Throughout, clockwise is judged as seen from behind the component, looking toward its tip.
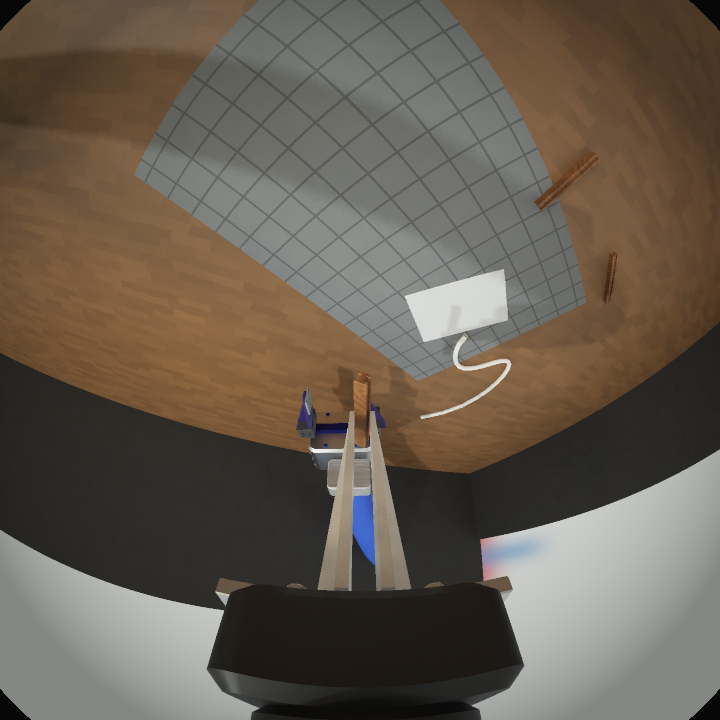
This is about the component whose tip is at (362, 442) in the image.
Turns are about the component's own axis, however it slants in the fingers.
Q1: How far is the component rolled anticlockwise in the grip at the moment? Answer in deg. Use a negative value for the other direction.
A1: -24
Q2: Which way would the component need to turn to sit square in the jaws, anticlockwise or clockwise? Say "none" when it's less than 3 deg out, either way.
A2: anticlockwise
